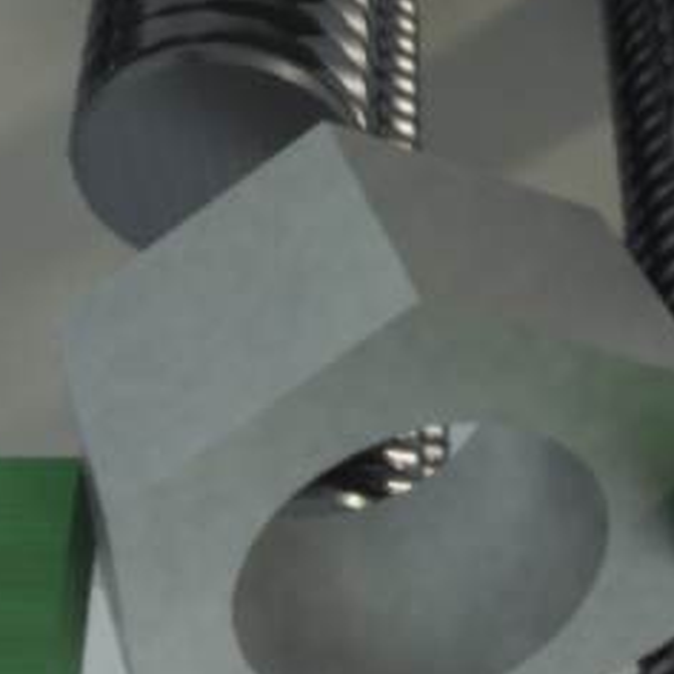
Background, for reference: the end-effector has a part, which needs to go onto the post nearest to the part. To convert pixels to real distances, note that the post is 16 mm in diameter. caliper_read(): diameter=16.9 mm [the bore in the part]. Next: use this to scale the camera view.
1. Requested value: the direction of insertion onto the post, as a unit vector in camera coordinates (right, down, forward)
[0.01, -0.79, 0.62]
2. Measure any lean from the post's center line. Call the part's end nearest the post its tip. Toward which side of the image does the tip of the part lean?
Left
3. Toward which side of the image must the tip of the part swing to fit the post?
Right
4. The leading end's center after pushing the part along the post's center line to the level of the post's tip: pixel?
(342, 206)
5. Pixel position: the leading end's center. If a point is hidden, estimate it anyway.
(337, 385)
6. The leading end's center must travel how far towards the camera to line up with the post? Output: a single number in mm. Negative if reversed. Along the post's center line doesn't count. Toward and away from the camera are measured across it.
1.7
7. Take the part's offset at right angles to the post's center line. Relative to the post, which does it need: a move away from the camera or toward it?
toward
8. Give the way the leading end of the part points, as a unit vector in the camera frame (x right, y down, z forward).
[-0.28, -0.64, 0.71]
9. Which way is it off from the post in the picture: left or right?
Right
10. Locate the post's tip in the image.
(221, 174)
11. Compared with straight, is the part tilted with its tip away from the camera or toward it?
It's tilted with its tip away from the camera.
